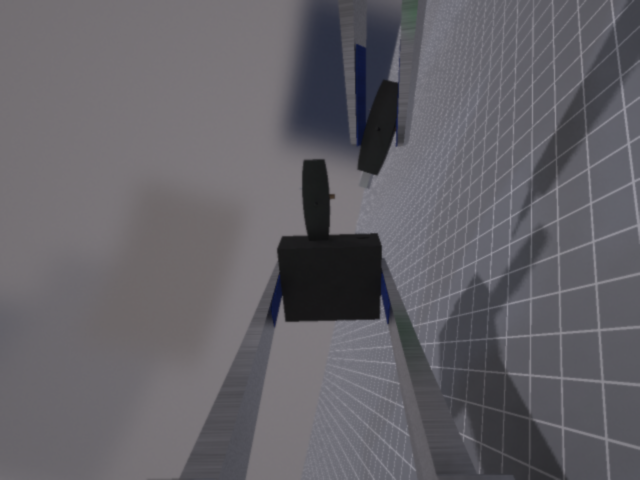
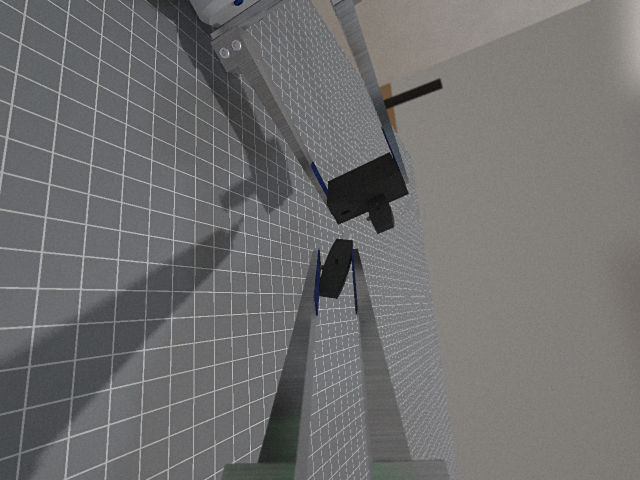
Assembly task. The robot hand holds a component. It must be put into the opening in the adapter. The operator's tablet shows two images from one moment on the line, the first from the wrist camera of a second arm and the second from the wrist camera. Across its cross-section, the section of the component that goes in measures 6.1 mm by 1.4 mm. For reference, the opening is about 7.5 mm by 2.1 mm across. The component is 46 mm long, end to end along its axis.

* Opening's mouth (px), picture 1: [362, 238]
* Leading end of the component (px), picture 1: [363, 187]
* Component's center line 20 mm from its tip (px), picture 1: [375, 144]
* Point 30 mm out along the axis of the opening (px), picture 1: [363, 178]
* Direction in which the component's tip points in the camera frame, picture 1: [-0.26, 0.91, 0.31]
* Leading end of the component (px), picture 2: [347, 233]
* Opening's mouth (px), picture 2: [345, 212]
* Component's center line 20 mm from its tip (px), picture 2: [339, 257]
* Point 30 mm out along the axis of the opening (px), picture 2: [346, 235]
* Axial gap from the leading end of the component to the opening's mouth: 26 mm
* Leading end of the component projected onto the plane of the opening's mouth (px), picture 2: [345, 214]
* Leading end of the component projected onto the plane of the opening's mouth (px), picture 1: [362, 236]

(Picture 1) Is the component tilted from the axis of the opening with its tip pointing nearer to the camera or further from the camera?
Nearer

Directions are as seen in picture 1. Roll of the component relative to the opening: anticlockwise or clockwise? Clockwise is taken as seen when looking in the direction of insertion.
Clockwise

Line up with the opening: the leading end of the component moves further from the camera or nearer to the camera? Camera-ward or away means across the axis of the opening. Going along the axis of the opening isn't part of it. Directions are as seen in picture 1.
Nearer

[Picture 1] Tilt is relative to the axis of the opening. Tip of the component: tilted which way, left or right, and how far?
17° to the left

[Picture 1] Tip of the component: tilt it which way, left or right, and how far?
17° to the right

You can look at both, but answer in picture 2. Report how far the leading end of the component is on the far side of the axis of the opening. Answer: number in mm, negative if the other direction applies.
1

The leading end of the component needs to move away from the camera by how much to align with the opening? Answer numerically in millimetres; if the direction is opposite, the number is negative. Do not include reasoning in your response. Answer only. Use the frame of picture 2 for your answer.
-1
